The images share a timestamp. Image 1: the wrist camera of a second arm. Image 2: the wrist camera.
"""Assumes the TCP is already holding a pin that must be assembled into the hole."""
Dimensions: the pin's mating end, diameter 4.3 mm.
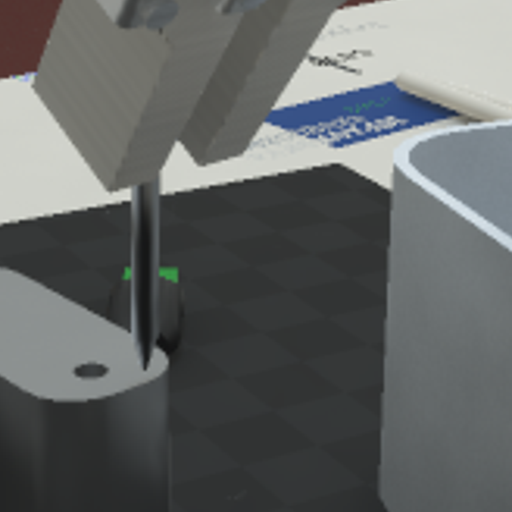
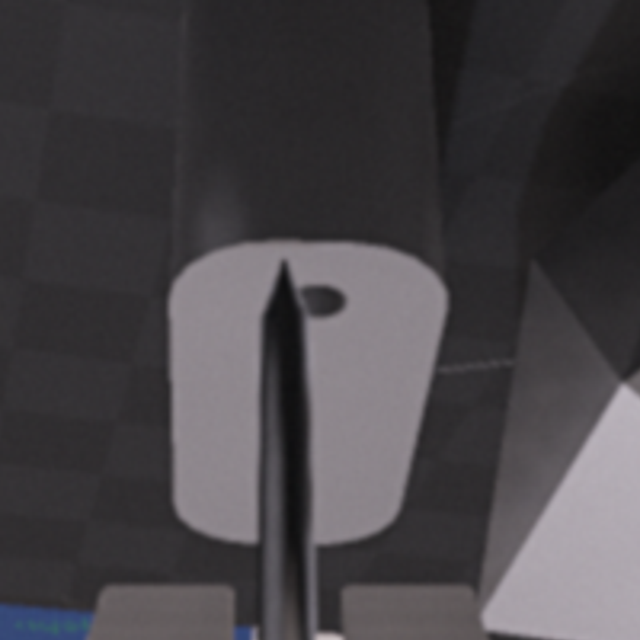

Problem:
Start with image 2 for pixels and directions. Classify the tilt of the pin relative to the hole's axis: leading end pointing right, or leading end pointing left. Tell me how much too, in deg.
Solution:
0°
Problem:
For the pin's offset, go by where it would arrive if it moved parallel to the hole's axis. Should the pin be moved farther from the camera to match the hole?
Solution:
Yes
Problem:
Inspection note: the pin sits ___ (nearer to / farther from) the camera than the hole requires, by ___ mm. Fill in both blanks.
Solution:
Nearer to, 9.5 mm
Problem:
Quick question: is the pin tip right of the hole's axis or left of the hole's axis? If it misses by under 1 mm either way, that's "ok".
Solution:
Left
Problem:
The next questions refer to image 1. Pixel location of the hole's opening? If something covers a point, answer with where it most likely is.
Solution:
(90,370)
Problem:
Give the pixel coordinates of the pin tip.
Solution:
(144,370)
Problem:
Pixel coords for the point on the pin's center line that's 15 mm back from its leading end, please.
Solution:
(145,279)
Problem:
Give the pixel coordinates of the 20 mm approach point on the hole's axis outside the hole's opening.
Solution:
(87,250)
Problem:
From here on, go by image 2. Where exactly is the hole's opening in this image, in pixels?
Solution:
(317,301)
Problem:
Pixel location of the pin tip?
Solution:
(284,261)
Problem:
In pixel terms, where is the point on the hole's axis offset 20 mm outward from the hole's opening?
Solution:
(319,499)
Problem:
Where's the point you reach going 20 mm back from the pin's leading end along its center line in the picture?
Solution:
(285,465)
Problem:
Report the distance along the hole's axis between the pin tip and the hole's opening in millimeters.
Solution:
2.6 mm
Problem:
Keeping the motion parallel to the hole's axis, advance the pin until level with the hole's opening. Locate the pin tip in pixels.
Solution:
(284,237)
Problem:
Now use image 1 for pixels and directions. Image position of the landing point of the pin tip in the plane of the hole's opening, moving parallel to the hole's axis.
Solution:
(144,385)
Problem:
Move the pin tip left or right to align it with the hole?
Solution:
Left
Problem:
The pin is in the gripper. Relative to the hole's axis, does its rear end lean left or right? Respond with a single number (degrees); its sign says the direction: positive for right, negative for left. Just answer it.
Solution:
1
